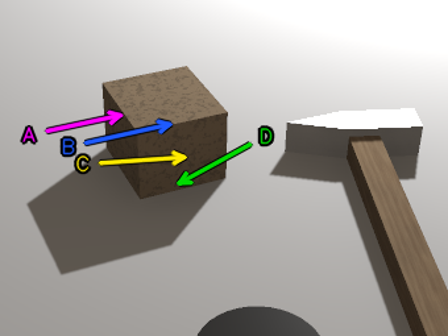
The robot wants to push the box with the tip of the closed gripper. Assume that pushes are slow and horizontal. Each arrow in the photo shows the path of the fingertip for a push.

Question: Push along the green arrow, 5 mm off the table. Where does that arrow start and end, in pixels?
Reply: From (249, 144) to (179, 183)

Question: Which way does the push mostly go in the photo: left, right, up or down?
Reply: left

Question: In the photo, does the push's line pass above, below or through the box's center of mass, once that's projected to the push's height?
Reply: Below it

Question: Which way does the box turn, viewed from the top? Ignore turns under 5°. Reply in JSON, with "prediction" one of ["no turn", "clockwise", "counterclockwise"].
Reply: {"prediction": "clockwise"}
